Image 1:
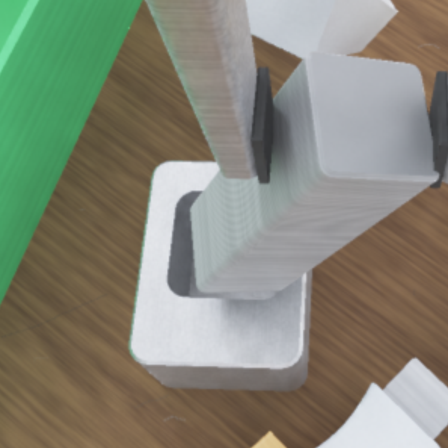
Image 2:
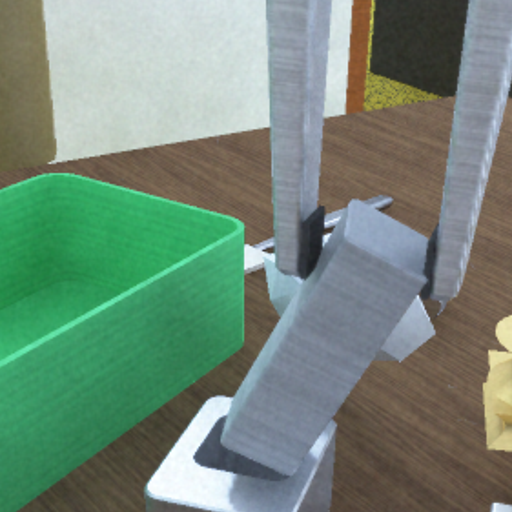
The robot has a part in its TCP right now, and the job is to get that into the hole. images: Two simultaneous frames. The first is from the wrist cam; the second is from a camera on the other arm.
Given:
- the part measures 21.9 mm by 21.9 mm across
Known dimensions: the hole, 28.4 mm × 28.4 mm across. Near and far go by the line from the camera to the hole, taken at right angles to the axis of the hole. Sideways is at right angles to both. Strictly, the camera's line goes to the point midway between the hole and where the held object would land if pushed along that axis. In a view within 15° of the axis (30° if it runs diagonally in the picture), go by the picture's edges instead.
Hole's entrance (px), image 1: [228, 243]
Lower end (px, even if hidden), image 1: [237, 248]
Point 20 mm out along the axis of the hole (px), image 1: [216, 211]
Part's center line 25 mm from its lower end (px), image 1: [274, 212]
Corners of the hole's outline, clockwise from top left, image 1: [177, 189], [288, 192], [282, 300], [164, 297]
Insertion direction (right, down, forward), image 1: [0.00, 0.38, 0.92]
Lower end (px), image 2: [261, 437]
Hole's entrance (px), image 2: [253, 445]
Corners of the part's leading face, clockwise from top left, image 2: [234, 400], [298, 430], [289, 477], [220, 445]
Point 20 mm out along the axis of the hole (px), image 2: [254, 385]
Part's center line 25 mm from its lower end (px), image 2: [302, 374]
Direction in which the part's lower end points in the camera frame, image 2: [-0.48, 0.66, 0.57]
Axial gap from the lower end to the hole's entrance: 5.5 mm
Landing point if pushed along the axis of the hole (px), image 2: [260, 454]
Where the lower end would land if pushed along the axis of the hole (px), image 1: [240, 256]
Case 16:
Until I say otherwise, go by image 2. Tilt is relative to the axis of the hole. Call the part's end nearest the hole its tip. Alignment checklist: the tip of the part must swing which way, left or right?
right
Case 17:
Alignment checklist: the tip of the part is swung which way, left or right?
left
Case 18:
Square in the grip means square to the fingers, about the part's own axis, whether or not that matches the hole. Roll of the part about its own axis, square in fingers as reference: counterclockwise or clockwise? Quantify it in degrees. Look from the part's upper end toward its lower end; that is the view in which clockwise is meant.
10.4 degrees counterclockwise
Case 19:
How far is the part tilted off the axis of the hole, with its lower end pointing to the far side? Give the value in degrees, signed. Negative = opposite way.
8.4
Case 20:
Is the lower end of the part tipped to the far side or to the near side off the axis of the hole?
Far side
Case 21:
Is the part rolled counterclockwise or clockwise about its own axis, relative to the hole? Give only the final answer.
Counterclockwise
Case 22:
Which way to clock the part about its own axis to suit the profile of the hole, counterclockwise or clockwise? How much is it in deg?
10.5 degrees clockwise
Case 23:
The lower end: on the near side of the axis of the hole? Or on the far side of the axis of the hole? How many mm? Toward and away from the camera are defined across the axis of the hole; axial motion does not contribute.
4.1 mm to the near side
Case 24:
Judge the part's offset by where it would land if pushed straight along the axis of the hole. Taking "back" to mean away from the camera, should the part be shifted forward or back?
back
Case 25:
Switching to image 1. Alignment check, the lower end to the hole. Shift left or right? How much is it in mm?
1.7 mm left
